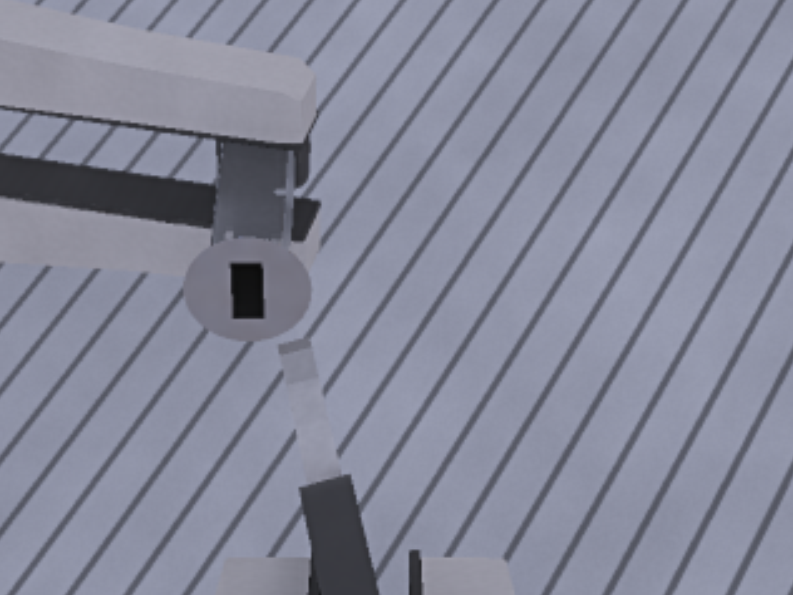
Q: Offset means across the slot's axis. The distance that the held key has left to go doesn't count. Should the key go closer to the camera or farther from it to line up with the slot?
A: Farther
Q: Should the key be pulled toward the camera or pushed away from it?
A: pushed
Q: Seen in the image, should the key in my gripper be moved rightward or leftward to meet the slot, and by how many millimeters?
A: Leftward, 4.7 mm
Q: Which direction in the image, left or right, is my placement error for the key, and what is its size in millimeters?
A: Right, 4.7 mm
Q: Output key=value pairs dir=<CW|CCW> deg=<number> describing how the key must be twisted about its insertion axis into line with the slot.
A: dir=CW deg=9
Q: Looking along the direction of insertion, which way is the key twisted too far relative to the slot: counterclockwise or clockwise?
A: counterclockwise
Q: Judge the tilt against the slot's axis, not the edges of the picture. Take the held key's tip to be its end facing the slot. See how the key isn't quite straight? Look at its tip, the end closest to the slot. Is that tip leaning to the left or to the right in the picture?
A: Left
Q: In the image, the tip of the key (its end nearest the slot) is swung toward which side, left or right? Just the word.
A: left
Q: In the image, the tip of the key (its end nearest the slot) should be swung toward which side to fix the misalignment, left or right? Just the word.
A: right
